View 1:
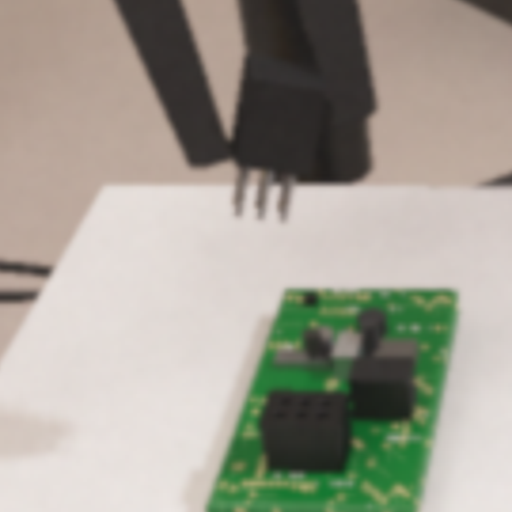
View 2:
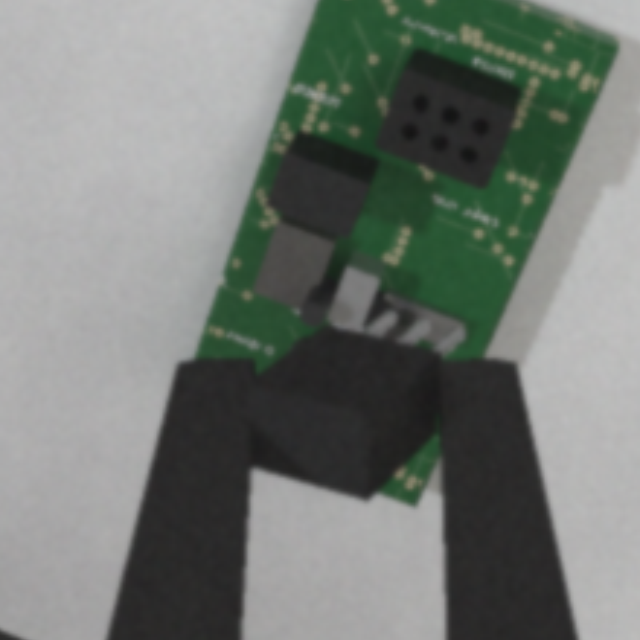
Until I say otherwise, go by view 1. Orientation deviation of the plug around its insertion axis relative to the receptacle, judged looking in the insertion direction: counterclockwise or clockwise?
counterclockwise
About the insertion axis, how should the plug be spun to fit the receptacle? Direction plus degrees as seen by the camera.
CW 18°
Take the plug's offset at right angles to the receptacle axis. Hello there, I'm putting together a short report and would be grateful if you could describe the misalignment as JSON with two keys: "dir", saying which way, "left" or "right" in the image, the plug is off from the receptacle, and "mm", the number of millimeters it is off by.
{"dir": "left", "mm": 2.0}
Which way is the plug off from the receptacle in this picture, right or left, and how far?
Left, 2.0 mm
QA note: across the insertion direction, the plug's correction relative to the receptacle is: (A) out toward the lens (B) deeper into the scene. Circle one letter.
A
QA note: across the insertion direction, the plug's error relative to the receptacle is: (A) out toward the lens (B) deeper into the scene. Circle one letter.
B
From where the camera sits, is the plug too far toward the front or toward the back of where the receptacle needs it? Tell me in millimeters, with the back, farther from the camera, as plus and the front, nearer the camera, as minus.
+11.4 mm
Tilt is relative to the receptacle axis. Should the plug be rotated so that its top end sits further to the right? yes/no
no
